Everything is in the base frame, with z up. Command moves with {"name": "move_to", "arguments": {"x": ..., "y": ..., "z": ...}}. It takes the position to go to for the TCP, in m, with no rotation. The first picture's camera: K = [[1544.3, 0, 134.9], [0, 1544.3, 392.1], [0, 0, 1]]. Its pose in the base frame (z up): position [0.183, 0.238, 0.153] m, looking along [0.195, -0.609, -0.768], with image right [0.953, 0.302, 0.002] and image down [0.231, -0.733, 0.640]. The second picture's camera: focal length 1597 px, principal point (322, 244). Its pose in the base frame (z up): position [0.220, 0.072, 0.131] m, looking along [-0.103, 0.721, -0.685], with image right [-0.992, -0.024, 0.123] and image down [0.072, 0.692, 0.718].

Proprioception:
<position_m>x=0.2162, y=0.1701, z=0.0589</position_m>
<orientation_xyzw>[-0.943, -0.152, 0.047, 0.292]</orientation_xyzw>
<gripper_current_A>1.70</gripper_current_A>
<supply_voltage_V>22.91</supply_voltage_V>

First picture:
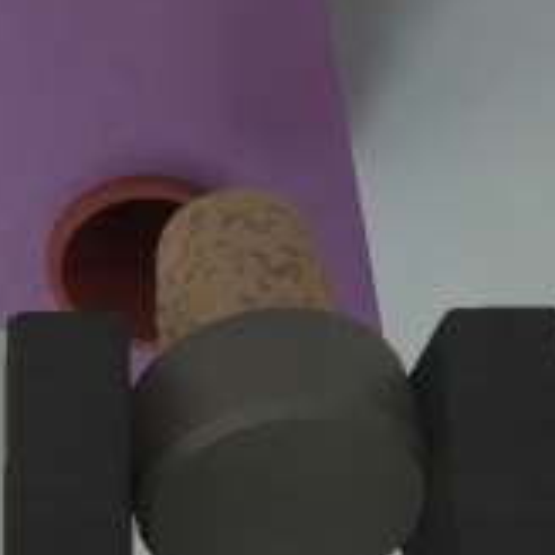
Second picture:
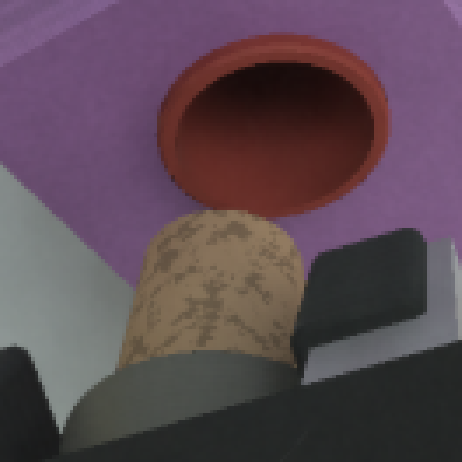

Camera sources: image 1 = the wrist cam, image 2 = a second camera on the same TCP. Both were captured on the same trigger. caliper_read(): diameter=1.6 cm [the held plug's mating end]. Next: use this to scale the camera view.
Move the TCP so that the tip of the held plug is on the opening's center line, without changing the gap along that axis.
{"name": "move_to", "arguments": {"x": 0.2113, "y": 0.1615, "z": 0.0589}}

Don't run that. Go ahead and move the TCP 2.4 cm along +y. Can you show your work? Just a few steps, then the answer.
Now at x=0.2162, y=0.1701, z=0.0589
Move by x=0.0000, y=0.0240, z=0.0000
x: 0.2162 + 0.0000 = 0.2162
y: 0.1701 + 0.0240 = 0.1941
z: 0.0589 + 0.0000 = 0.0589
Answer: {"name": "move_to", "arguments": {"x": 0.2162, "y": 0.1941, "z": 0.0589}}
